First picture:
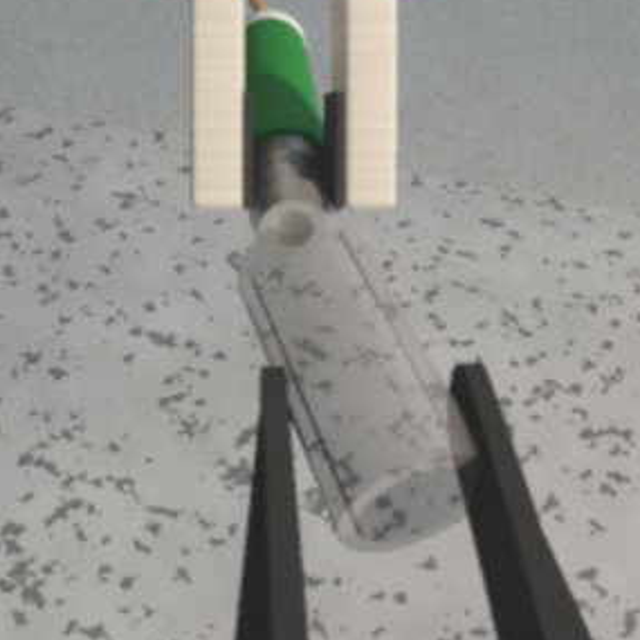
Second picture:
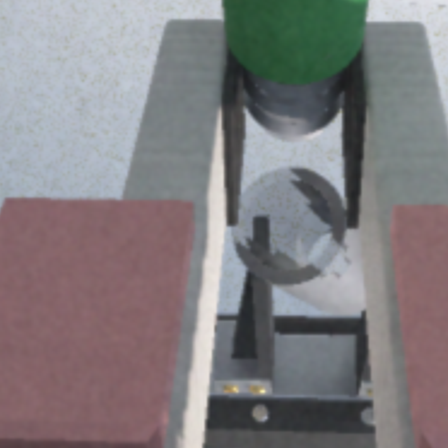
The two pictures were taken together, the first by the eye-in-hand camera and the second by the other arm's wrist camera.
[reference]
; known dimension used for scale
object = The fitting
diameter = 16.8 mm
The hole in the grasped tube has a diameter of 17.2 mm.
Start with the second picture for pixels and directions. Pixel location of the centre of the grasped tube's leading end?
(287, 224)

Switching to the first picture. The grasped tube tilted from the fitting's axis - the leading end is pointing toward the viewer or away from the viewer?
Toward

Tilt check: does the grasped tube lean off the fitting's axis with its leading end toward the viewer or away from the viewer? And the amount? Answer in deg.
Toward, 12°

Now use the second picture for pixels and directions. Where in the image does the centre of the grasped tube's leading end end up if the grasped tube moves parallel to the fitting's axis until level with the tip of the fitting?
(287, 161)

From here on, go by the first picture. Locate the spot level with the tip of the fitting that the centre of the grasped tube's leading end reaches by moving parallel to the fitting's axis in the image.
(290, 184)

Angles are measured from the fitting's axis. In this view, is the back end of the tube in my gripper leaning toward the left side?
No

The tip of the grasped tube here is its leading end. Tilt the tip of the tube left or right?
Right

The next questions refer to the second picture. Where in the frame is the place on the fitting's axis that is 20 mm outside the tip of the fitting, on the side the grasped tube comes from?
(292, 159)

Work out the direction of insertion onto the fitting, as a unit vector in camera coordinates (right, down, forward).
[-0.03, -0.53, -0.85]

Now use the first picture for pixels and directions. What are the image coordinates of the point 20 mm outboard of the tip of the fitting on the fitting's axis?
(300, 289)

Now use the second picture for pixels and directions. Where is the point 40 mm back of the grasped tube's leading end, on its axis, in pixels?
(333, 260)

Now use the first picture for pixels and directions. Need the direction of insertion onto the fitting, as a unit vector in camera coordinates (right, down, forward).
[0.00, -0.50, 0.87]

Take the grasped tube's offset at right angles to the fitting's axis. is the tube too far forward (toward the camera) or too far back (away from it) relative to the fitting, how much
too far forward, 10 mm

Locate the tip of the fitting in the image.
(292, 229)

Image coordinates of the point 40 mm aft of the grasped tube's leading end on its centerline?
(390, 453)

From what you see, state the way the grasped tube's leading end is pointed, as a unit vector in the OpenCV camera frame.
[-0.26, -0.62, 0.74]

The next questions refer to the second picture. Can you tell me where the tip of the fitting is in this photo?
(293, 107)

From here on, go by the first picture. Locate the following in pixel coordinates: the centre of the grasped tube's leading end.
(300, 263)

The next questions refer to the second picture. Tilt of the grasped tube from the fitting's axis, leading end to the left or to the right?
Left

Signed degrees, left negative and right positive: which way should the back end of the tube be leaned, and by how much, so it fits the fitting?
-15°
